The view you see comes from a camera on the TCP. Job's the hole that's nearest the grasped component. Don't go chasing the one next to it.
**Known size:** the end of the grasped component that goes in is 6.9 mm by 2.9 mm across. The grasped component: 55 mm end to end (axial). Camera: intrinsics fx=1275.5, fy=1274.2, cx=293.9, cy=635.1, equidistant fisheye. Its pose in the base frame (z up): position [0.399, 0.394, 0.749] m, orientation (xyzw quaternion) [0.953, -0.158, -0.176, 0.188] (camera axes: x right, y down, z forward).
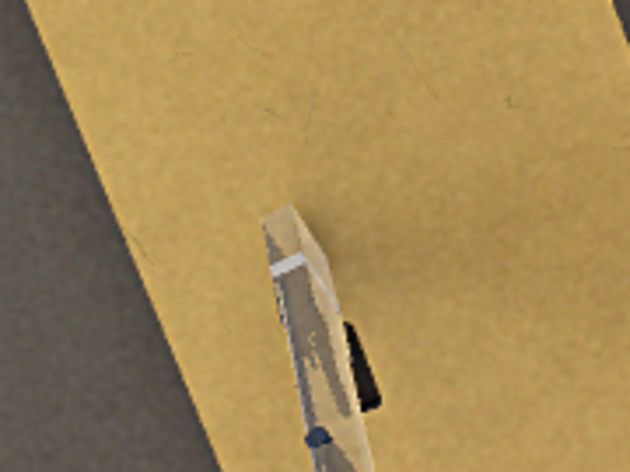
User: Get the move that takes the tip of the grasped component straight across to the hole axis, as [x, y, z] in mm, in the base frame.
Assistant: [-0.7, -12.4, 0.0]
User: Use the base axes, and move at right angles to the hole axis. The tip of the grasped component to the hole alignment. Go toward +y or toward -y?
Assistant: -y
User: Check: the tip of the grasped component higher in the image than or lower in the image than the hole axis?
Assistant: higher
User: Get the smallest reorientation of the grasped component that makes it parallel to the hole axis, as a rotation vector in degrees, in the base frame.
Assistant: [-37, -9, 0]
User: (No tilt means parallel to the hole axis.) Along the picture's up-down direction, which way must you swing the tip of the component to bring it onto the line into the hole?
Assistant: Downward
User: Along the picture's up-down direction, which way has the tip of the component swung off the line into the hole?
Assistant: Upward
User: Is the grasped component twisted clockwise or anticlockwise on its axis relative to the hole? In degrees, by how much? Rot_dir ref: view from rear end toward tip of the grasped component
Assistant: 2 degrees anticlockwise
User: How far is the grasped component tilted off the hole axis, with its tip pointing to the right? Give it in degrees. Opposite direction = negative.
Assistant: -21
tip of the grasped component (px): (293, 237)
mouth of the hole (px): (346, 370)
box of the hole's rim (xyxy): [313, 324, 379, 415]
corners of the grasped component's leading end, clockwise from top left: (259, 217), (290, 201), (327, 257), (296, 272)
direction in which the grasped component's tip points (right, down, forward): [-0.13, -0.81, 0.56]
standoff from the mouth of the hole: 2.2 mm
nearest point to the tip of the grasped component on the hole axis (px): (340, 375)
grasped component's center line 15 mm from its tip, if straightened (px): (236, 264)
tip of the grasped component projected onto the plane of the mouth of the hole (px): (301, 234)
